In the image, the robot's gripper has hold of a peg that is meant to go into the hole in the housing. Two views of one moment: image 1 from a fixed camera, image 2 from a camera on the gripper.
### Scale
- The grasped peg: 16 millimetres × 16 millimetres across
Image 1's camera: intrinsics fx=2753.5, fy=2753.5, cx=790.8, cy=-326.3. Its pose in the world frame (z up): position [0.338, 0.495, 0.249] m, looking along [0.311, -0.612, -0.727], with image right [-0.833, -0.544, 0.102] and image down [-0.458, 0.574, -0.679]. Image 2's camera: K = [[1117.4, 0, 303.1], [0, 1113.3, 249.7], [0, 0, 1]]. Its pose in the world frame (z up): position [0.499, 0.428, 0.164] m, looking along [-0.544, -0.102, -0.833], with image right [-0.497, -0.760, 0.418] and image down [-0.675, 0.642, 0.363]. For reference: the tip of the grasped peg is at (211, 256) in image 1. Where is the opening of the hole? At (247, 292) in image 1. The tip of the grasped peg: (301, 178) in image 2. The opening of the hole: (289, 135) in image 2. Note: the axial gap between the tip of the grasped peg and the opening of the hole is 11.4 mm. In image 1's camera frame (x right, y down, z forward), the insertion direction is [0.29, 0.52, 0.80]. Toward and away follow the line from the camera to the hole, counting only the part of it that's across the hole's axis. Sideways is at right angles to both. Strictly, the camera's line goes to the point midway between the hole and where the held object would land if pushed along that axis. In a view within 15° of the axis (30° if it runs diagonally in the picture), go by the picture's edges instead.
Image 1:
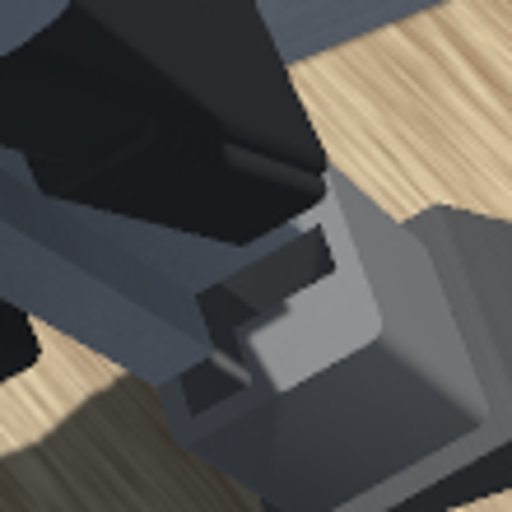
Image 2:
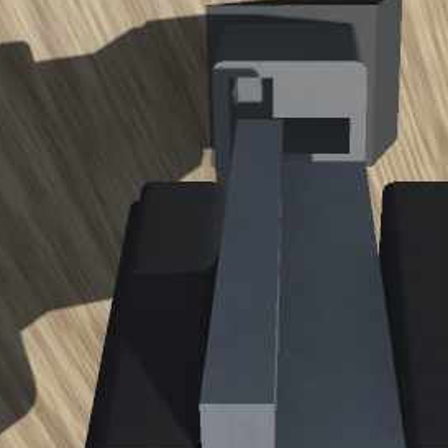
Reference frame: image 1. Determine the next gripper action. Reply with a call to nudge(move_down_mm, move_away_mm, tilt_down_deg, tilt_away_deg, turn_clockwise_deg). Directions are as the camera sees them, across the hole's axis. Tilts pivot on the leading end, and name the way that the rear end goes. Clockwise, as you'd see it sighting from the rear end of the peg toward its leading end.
nudge(0.5, 2.6, -2, 3, 0)
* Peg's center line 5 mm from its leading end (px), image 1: (184, 238)
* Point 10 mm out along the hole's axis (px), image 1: (195, 252)
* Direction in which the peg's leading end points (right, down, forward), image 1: [0.26, 0.48, 0.84]
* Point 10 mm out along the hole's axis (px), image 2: (289, 159)
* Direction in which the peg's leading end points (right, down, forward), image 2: [-0.01, -0.46, 0.89]
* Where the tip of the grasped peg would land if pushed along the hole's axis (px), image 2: (301, 150)
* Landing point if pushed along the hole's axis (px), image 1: (270, 302)
